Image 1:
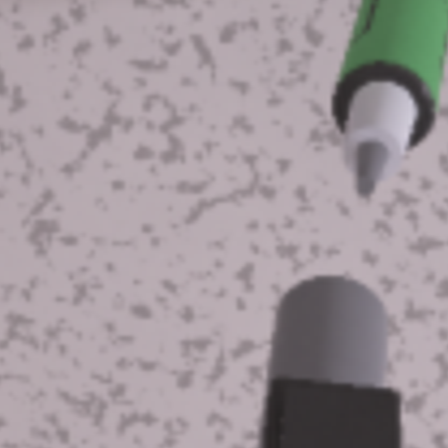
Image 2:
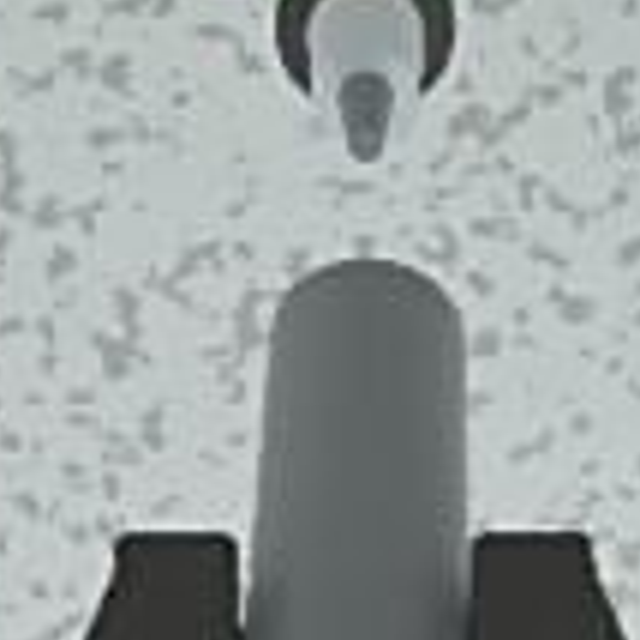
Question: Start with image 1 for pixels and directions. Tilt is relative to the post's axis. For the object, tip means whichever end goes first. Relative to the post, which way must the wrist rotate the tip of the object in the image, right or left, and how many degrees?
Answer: Right, 5 degrees

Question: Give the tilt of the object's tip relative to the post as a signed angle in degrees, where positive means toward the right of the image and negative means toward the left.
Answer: -5°
